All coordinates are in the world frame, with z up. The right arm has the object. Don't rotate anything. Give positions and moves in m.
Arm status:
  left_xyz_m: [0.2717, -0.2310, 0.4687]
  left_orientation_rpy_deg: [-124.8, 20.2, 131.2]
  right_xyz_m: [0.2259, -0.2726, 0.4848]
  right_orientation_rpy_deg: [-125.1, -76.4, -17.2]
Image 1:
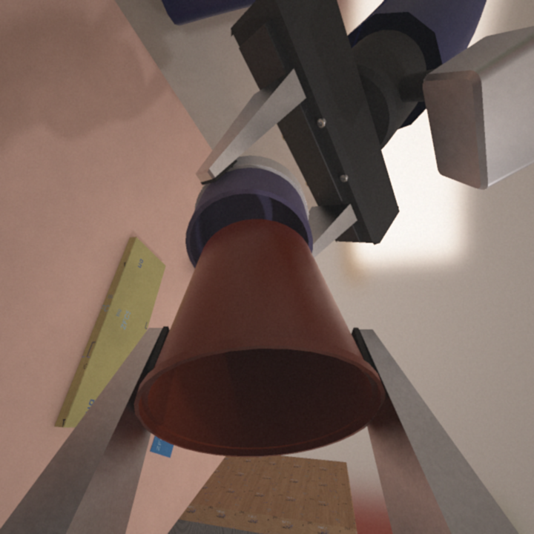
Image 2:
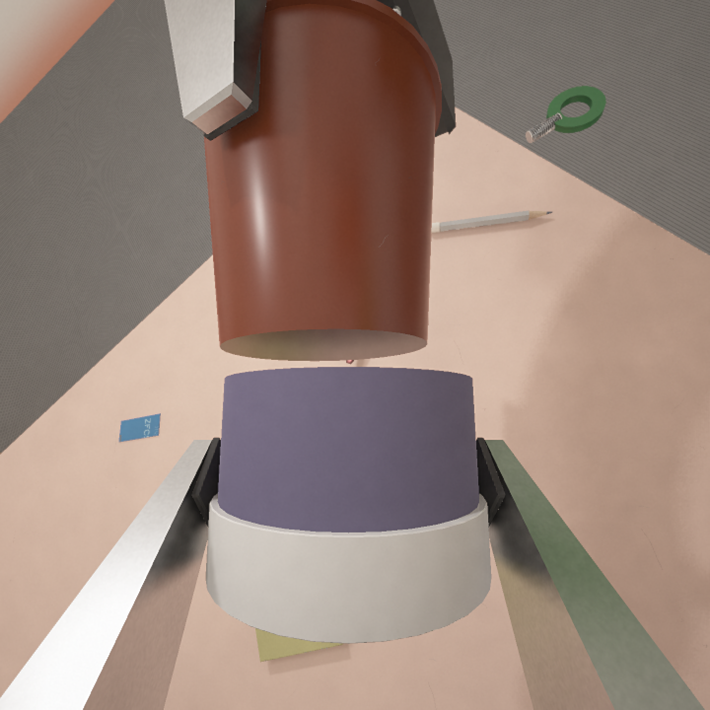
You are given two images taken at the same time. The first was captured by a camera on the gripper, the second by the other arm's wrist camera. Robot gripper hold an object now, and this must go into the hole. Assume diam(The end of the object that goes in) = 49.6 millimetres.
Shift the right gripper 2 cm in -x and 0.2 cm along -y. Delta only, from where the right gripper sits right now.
[-0.0200, -0.0020, 0.0000]
